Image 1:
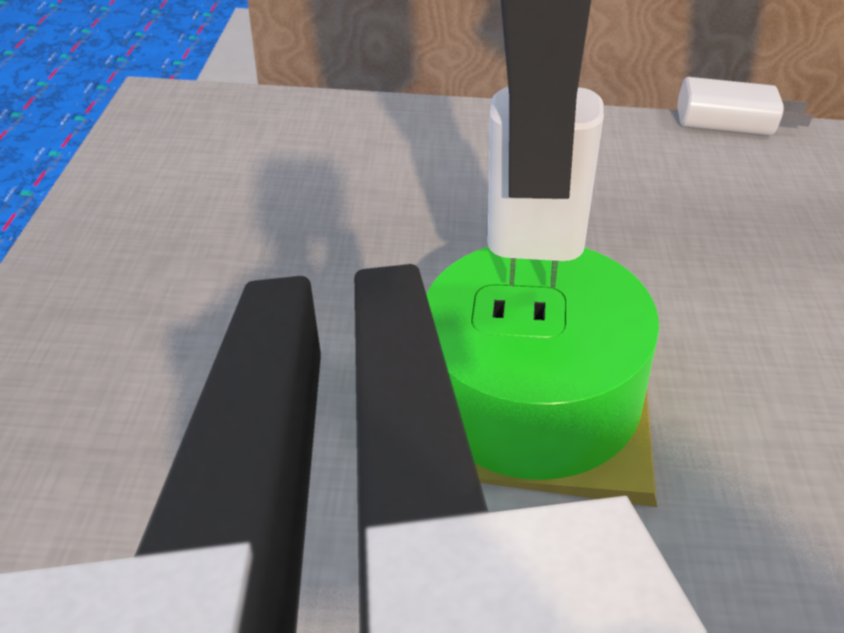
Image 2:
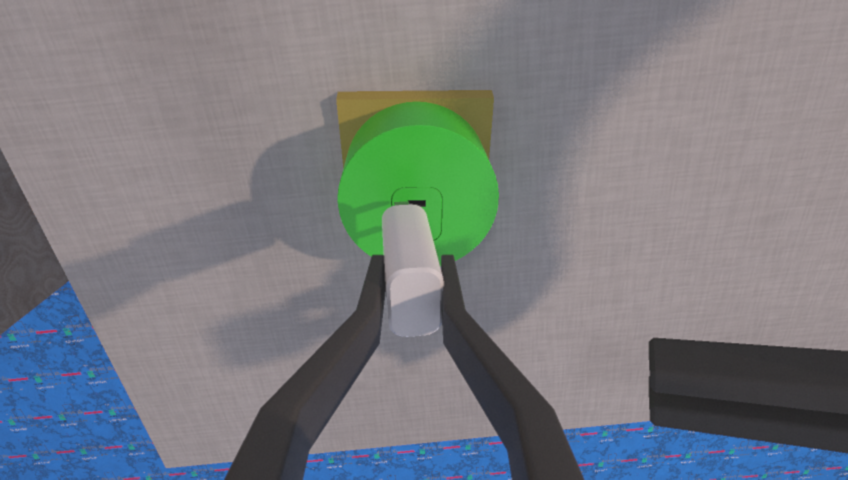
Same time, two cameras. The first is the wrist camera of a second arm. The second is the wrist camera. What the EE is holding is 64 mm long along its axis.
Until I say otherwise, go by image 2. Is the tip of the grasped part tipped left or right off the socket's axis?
left
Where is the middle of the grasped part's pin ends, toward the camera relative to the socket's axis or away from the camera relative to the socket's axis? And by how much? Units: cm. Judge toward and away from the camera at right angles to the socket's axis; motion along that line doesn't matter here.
toward, 0.37 cm
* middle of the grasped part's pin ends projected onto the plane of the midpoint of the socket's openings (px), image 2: (401, 209)
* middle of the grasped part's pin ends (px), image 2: (401, 215)
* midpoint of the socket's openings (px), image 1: (519, 309)
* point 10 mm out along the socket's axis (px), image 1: (520, 286)
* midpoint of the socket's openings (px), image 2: (417, 215)
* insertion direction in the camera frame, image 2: [-0.04, -0.53, 0.85]
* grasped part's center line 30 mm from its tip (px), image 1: (538, 206)
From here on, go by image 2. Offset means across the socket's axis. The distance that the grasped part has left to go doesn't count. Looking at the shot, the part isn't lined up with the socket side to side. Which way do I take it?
Right
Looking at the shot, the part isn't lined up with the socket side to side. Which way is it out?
Left
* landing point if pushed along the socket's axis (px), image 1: (531, 295)
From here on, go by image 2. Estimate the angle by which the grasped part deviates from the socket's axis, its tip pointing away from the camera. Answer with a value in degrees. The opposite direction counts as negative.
1
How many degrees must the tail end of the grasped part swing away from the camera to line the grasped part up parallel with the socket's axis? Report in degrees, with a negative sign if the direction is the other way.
1
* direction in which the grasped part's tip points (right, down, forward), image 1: [0.05, 0.66, 0.75]
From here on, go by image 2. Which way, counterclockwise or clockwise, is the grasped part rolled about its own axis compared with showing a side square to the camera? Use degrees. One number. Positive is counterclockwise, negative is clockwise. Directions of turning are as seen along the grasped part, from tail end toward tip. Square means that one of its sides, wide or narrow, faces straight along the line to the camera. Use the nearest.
-6
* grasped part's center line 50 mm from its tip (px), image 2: (411, 281)
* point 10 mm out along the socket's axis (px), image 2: (417, 226)
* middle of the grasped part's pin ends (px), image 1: (532, 280)
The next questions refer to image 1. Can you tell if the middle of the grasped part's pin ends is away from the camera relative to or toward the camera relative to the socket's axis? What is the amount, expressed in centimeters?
away, 0.69 cm
